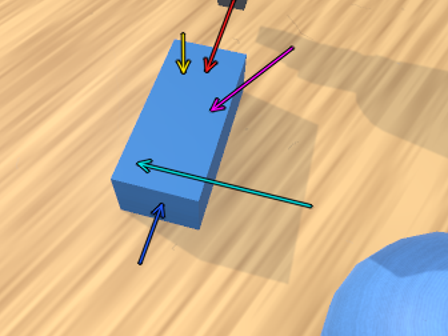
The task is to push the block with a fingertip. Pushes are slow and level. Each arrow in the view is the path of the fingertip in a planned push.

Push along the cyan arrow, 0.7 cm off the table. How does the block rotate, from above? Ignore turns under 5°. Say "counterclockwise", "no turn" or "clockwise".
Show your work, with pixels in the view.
The push goes from (310, 206) to (138, 163).
In the view, it goes mostly left.
The center of mass is at (186, 129). Projected to the push's height, it's at (186, 136).
The push's line passes below the center of mass.
Pushing left, below the center of mass, turns it clockwise.
Answer: clockwise
